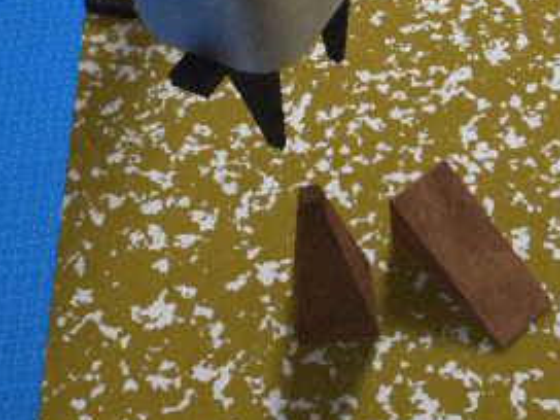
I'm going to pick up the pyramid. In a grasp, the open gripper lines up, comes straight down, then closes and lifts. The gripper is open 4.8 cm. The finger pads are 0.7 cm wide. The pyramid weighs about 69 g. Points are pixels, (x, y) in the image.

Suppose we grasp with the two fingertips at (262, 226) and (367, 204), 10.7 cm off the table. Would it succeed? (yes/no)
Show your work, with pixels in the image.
Way in: clear.
The fingers overlap it by 1.4 cm from their tips.
Width at the pads: 1.3 cm
Once gripped, the pads press on it about 10° from head-on.
Weight: about 69 g
Center of mass: (329, 277), 0.3 cm horizontally from the middle of where it's gripped
The pads can hold that.
Answer: yes
